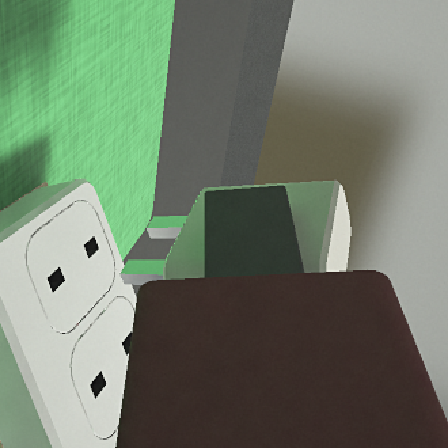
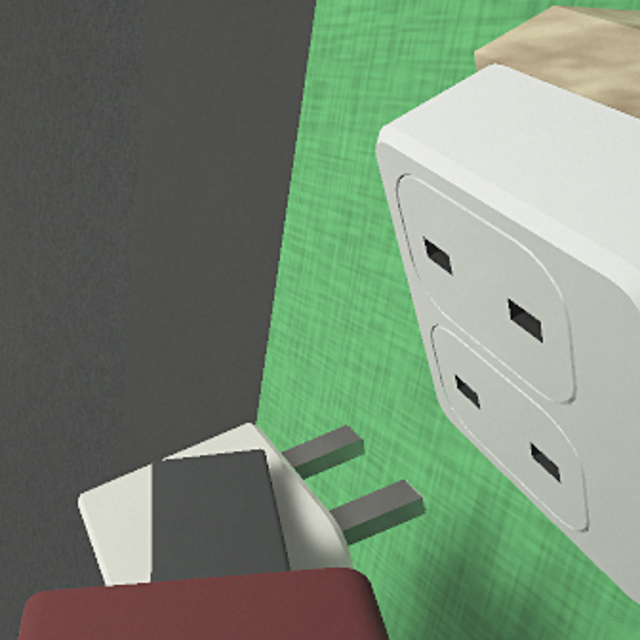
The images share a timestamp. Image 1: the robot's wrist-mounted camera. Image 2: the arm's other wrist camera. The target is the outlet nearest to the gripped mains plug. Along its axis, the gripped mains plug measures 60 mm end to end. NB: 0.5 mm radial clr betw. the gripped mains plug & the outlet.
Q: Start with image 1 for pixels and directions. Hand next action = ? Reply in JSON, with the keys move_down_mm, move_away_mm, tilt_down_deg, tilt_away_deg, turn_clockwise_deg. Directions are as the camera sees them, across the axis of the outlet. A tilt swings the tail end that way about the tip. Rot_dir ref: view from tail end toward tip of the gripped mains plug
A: {"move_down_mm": 1.4, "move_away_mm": -4.2, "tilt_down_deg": -7, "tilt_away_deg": -3, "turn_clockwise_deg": 12}
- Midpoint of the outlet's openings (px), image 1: (74, 262)
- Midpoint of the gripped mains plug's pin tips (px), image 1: (138, 248)
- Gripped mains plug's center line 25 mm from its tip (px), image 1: (213, 248)
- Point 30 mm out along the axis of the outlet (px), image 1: (152, 251)
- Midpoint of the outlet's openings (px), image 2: (504, 425)
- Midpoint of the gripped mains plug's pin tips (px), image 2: (385, 464)
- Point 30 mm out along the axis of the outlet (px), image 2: (364, 499)
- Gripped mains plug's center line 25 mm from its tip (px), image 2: (270, 513)
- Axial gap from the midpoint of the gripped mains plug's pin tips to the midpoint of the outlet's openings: 0.022 m
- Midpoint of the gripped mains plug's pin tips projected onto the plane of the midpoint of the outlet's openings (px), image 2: (488, 409)
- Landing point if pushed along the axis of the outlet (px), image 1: (82, 257)

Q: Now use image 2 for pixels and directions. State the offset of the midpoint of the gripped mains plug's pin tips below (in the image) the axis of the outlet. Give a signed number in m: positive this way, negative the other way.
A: -0.004

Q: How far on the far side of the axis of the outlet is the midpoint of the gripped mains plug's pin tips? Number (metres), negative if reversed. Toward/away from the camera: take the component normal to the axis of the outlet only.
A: 0.002

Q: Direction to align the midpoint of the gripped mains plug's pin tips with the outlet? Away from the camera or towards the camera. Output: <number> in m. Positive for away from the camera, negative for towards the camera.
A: -0.002
